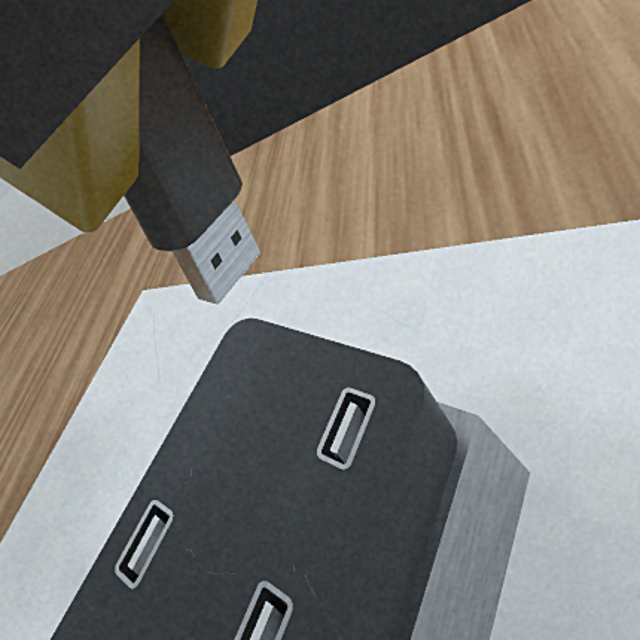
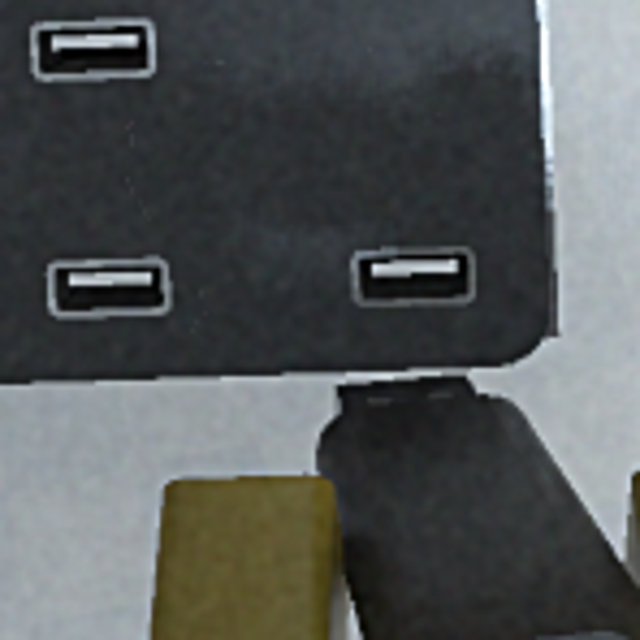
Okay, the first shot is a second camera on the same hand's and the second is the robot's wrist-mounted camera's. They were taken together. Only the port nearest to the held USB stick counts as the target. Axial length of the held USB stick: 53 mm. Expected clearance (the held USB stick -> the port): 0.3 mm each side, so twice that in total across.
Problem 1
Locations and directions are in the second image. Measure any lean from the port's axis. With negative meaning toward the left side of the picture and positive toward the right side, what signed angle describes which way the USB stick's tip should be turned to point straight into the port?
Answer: +10.3°
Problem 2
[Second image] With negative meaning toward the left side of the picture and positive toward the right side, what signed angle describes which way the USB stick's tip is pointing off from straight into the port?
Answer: -10.3°
